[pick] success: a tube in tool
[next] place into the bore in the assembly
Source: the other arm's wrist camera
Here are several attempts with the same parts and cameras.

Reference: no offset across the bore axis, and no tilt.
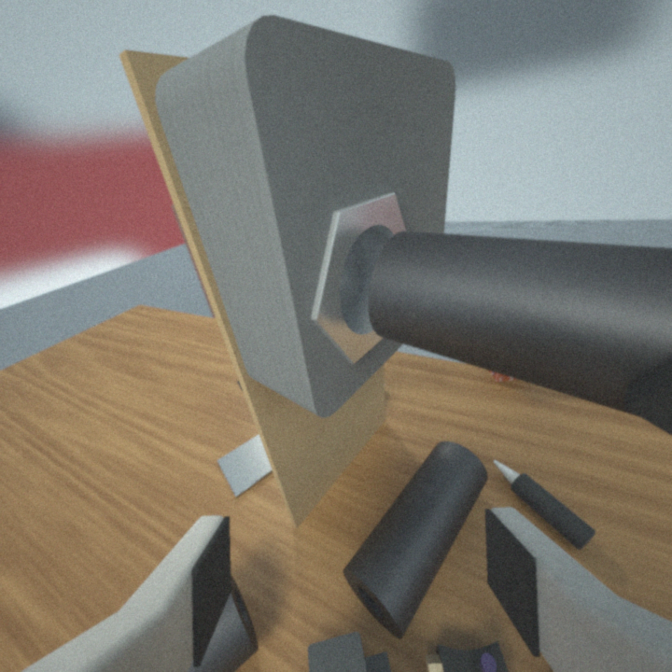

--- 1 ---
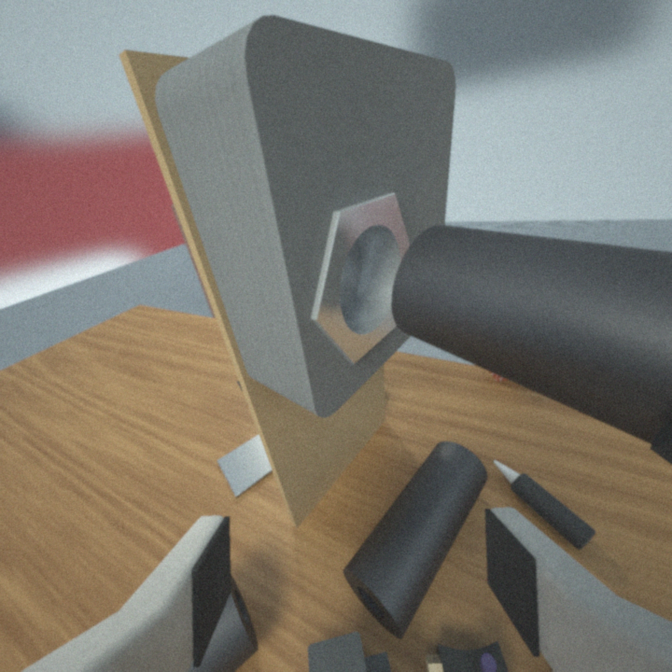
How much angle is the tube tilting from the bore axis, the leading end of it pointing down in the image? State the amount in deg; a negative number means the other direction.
-5
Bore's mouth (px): (373, 282)

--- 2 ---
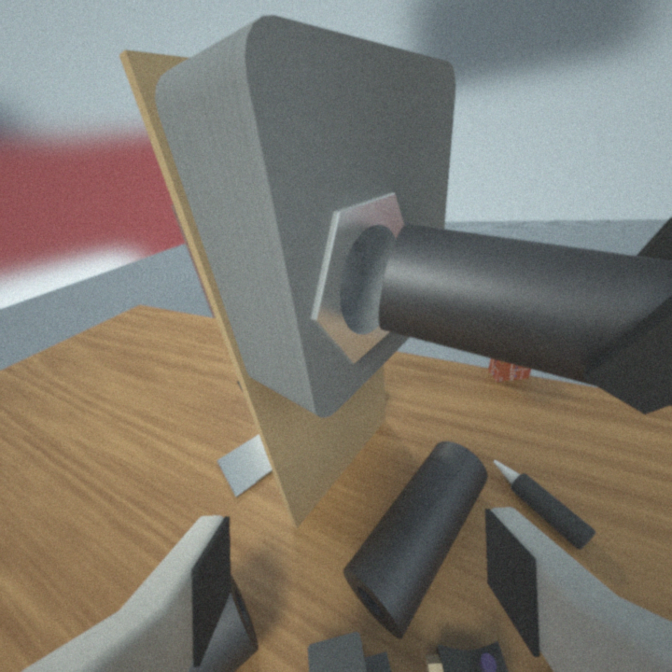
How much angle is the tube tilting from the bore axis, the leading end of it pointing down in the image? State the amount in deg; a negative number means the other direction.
-1
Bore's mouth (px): (373, 282)

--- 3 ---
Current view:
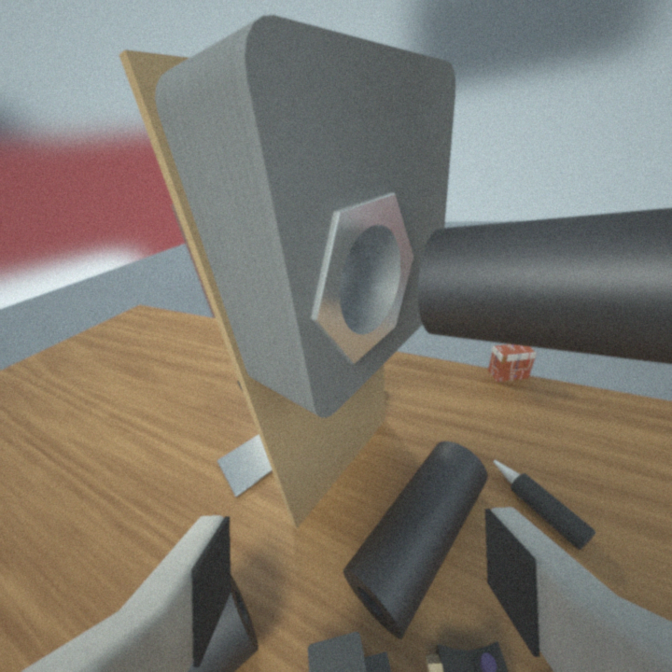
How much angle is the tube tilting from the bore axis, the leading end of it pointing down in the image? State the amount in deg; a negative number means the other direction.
8
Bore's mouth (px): (373, 282)

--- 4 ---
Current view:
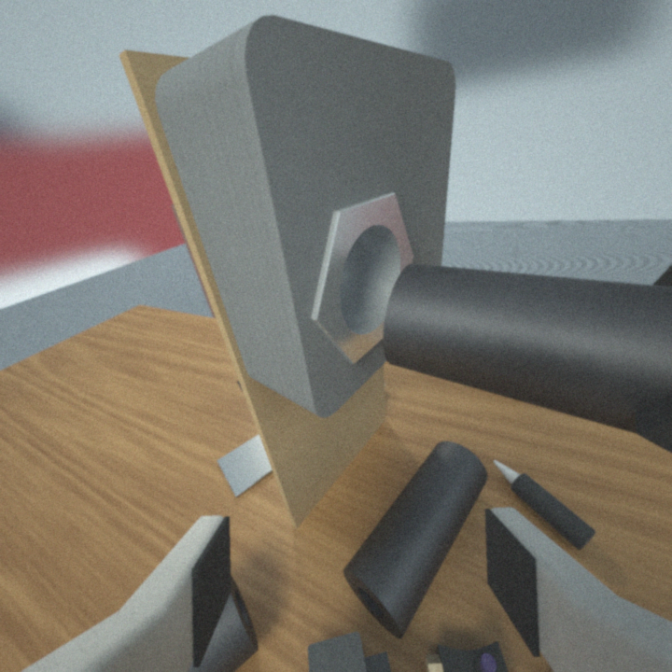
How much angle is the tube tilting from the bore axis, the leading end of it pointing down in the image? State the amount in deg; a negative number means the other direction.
3
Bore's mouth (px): (373, 282)
